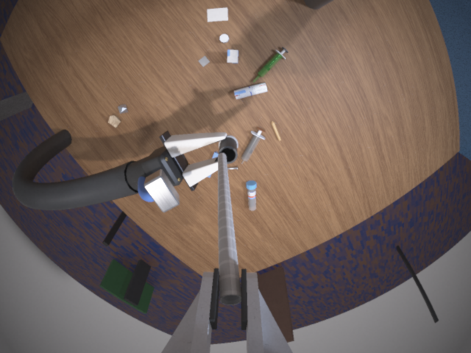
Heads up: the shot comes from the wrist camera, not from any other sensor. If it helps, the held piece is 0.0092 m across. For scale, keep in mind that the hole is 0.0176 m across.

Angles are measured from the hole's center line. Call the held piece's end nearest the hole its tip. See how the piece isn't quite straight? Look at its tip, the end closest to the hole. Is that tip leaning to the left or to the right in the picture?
Left
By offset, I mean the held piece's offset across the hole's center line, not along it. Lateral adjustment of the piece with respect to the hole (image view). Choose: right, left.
Right
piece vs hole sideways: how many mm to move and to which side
6 mm, right
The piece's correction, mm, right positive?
6 mm
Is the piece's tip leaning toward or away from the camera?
It's leaning away from the camera.
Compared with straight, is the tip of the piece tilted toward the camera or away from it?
The tip is tilted 4° away from the camera.
